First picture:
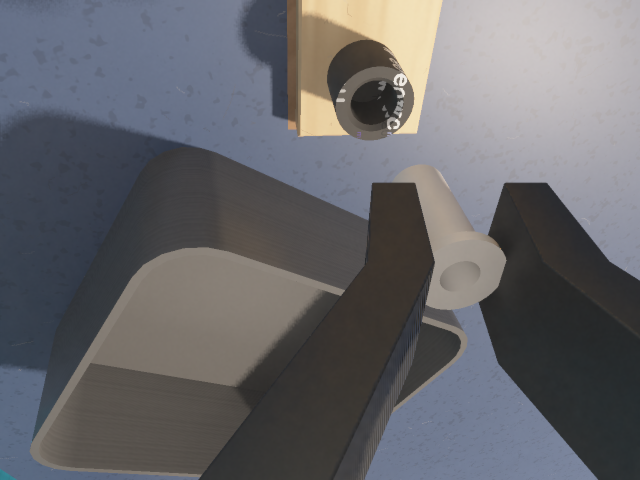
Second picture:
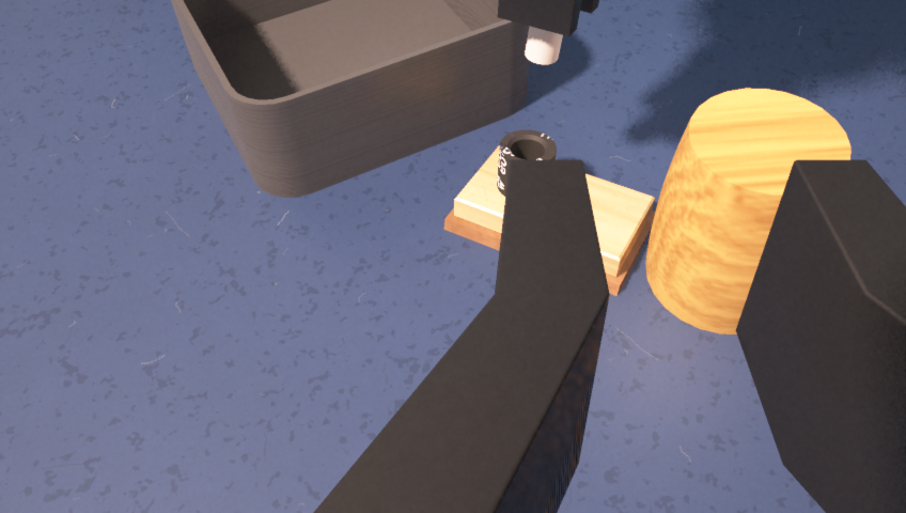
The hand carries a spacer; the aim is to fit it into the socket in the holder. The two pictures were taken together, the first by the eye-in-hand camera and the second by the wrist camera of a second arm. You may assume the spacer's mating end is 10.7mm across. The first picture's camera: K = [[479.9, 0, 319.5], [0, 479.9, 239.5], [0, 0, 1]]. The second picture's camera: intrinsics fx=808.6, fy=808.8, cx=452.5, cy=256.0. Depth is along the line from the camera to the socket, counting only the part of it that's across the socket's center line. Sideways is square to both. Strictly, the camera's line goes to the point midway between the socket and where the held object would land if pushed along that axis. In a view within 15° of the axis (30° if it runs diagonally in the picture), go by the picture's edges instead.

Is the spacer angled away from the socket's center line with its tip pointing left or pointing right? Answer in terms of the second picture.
left
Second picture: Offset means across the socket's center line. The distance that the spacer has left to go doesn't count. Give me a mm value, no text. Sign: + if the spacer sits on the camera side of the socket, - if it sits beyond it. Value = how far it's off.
0.9
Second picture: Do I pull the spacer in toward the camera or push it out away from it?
Push it out away from the camera, 0.9 mm.
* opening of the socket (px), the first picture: [375, 105]
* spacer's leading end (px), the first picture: [416, 188]
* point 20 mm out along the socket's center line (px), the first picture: [392, 147]
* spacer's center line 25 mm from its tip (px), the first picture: [459, 275]
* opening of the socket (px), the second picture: [528, 146]
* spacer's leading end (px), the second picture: [541, 55]
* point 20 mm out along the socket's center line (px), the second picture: [533, 99]
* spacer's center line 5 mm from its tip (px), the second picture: [544, 41]
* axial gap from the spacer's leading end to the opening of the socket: 37.5 mm
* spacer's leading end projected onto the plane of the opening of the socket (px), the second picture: [531, 148]
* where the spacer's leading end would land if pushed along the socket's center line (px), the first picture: [377, 100]
